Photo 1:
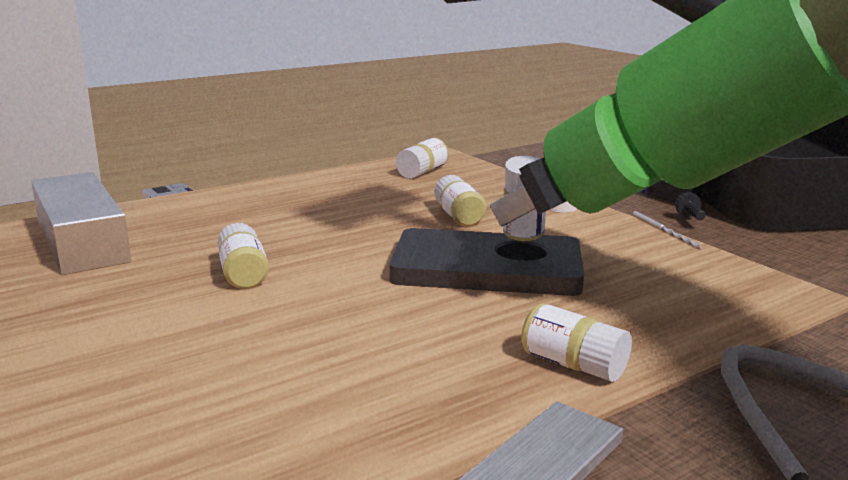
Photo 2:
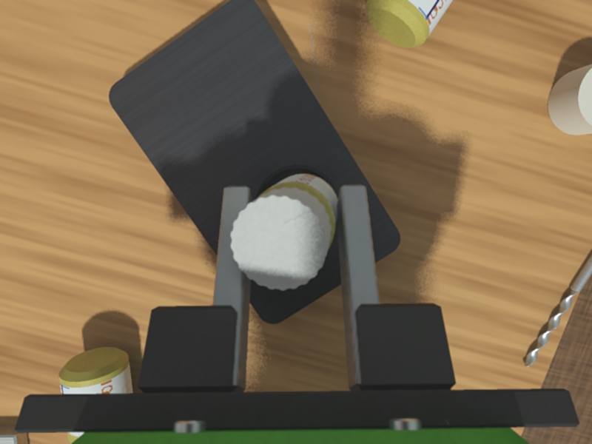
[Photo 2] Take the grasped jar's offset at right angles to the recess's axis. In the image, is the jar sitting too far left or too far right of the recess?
Right
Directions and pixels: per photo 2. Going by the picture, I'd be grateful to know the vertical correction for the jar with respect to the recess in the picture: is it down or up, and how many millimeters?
Down, 0.7 mm
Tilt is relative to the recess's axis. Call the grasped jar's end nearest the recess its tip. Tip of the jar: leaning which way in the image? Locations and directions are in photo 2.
Right
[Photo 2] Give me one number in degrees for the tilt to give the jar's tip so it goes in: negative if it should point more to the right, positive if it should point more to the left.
+9.6°
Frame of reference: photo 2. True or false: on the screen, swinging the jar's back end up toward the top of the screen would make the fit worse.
False
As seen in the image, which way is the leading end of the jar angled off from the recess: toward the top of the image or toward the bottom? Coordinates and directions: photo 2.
top
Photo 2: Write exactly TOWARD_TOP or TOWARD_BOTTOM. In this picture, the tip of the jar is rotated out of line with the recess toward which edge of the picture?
TOWARD_TOP
